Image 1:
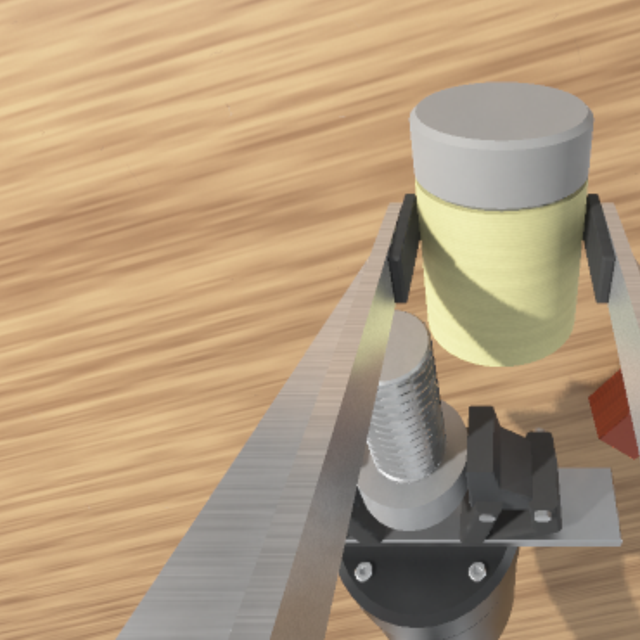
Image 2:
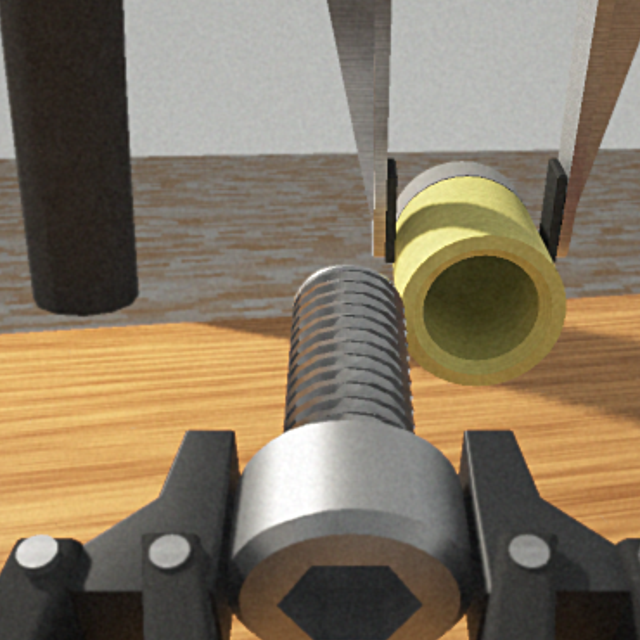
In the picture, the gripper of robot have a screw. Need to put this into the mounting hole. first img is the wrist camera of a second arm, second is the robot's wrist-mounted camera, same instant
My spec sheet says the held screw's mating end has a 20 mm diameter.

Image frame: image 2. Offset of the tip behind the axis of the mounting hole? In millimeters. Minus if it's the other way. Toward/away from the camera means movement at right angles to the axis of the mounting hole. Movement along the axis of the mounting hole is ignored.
-8

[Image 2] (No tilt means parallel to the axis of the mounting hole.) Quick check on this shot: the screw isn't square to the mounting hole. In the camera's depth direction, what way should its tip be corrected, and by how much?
Away from the camera, 10°

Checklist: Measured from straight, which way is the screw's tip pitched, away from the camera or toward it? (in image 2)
The tip is pitched 10° toward the camera.

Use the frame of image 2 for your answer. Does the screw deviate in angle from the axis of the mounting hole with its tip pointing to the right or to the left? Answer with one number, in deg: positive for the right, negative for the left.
1

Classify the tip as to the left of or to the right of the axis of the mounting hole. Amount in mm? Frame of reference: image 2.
23 mm left
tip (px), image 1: [384, 343]
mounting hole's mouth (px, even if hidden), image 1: [501, 312]
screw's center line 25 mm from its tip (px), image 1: [400, 406]
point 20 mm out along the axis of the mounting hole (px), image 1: [501, 379]
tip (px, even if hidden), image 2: [348, 309]
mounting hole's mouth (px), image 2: [482, 314]
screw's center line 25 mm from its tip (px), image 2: [348, 404]
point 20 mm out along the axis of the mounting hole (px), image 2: [497, 368]
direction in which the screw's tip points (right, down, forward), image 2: [0.00, -0.66, 0.75]
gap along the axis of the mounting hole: 5 mm
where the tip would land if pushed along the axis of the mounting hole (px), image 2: [348, 296]
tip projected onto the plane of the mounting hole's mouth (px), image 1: [381, 324]

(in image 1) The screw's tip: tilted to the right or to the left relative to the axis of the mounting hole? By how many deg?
2° left
